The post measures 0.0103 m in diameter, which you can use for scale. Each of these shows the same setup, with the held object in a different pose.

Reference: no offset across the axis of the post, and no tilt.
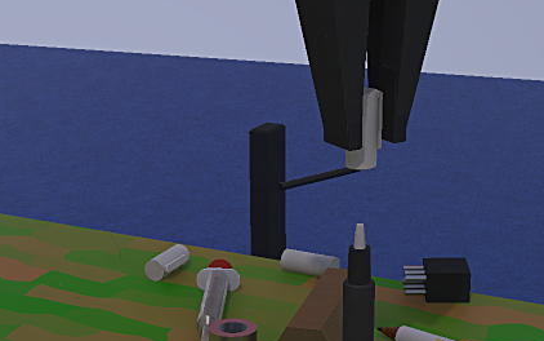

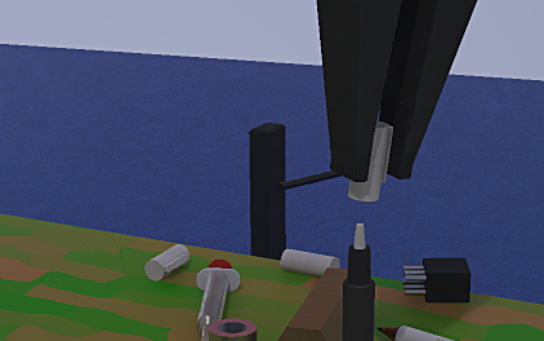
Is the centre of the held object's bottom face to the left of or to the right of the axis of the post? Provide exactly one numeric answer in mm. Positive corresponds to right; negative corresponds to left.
1
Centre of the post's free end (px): [360, 224]
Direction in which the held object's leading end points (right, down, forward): [-0.05, 0.93, 0.37]
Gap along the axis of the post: 13 mm

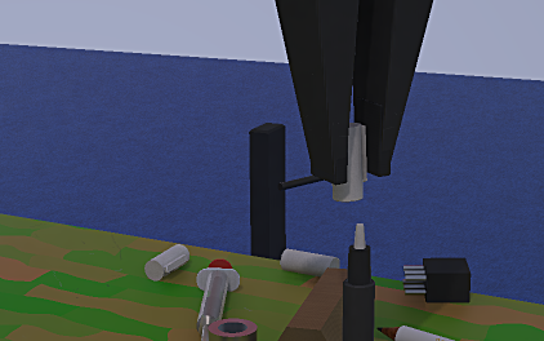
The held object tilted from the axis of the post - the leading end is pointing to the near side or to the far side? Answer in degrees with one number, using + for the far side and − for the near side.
-4
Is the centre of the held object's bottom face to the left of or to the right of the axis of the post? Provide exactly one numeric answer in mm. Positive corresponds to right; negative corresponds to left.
-5
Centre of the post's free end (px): [360, 224]
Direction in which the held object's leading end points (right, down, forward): [0.10, 0.95, 0.28]
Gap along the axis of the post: 9 mm

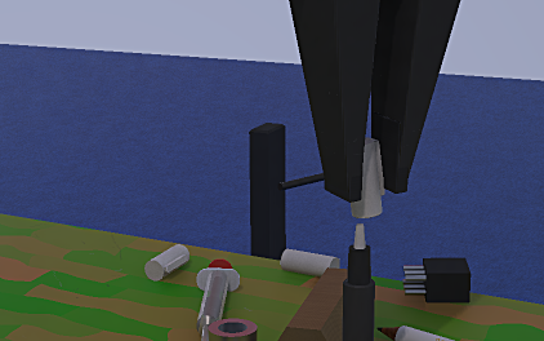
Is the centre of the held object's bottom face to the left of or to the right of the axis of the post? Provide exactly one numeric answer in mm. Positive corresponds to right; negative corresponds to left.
3
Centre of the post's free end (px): [360, 224]
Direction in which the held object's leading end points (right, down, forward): [0.19, 0.92, 0.33]
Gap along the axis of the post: 4 mm

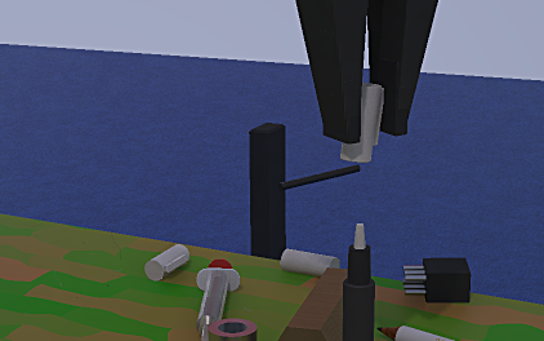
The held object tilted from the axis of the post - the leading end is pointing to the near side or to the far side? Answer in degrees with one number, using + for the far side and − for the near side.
-5
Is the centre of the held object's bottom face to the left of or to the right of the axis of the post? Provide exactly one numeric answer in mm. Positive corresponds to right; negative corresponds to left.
-2
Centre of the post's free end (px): [360, 224]
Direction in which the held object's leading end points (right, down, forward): [-0.07, 0.95, 0.29]
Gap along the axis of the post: 27 mm

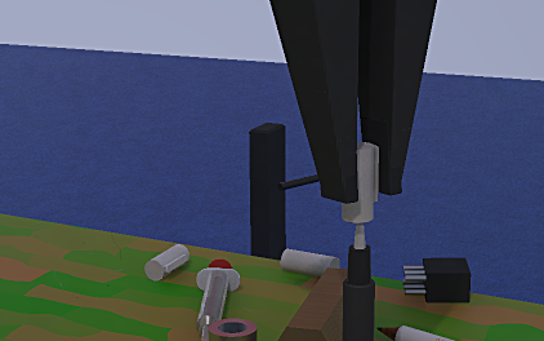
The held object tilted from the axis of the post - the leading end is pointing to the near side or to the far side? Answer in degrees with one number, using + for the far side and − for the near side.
0
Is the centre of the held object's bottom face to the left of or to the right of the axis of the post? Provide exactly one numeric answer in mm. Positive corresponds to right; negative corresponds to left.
-1
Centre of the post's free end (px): [360, 224]
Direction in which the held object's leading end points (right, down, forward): [0.06, 0.93, 0.35]
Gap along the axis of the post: 3 mm

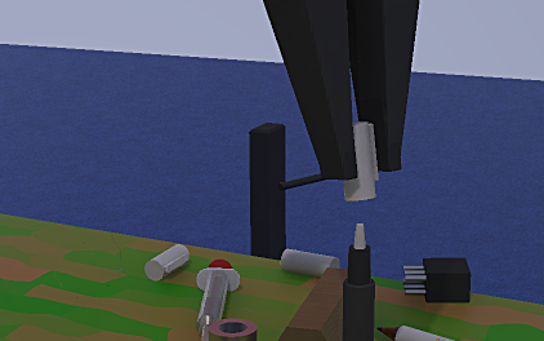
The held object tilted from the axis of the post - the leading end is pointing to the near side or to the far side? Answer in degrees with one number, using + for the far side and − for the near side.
-9
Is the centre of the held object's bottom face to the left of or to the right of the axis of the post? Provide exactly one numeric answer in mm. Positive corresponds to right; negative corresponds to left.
0
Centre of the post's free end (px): [360, 224]
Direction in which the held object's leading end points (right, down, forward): [0.14, 0.97, 0.18]
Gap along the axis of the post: 11 mm

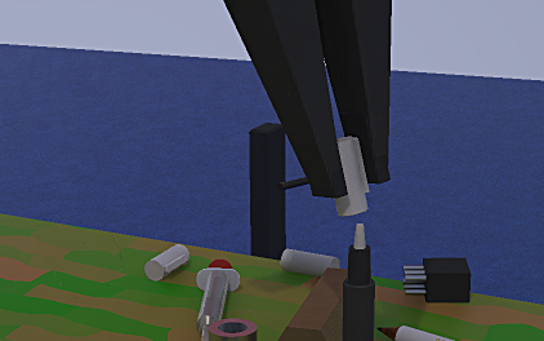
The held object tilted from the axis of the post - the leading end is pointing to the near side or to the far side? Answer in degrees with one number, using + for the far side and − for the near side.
-5
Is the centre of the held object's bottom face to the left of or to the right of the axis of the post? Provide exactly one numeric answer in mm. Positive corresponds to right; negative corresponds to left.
-3
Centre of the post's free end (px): [360, 224]
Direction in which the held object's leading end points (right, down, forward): [0.25, 0.94, 0.22]
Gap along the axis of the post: 4 mm
